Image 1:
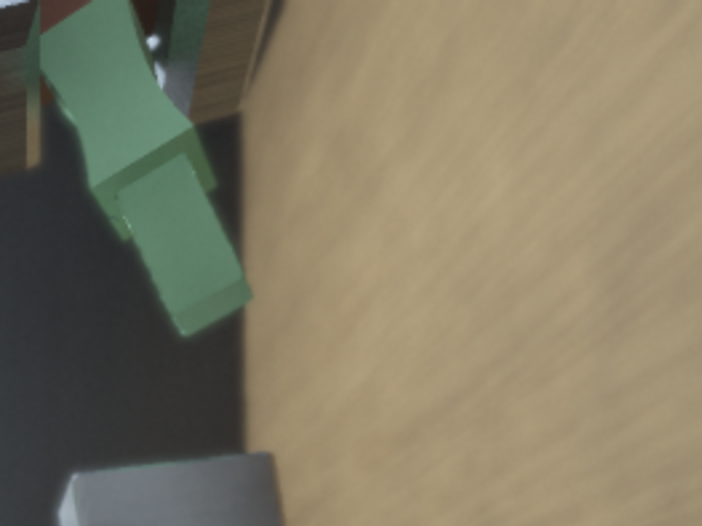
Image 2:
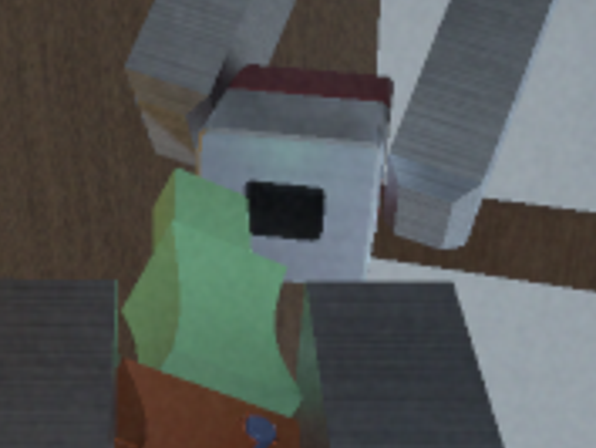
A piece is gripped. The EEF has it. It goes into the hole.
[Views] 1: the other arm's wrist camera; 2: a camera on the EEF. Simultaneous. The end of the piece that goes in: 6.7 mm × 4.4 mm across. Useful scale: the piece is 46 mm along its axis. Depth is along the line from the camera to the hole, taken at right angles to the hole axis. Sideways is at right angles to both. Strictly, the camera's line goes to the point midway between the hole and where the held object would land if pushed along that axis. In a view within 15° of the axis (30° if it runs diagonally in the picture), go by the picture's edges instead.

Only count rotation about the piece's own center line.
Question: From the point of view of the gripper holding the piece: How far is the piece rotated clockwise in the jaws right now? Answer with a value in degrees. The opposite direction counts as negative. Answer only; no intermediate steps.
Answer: 25
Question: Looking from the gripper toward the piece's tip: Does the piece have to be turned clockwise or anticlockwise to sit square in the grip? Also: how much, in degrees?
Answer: 25 degrees anticlockwise
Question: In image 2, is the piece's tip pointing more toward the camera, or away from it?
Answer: away
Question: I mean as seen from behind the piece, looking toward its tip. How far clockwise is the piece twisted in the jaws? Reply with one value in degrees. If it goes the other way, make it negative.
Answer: 25
